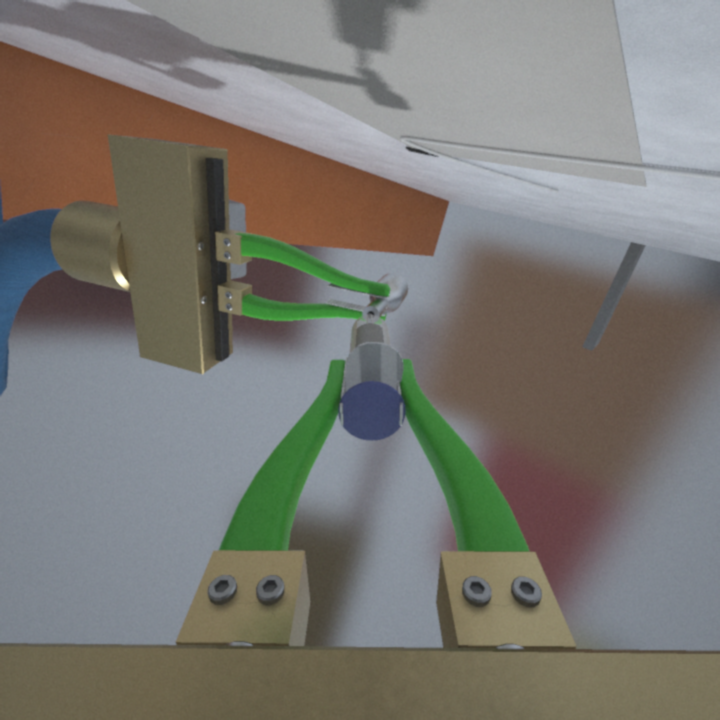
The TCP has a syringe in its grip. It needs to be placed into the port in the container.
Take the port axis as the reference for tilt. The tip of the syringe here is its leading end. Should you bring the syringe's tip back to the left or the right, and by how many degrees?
The right, 16°
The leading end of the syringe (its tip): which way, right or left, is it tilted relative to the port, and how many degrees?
Left, 16°
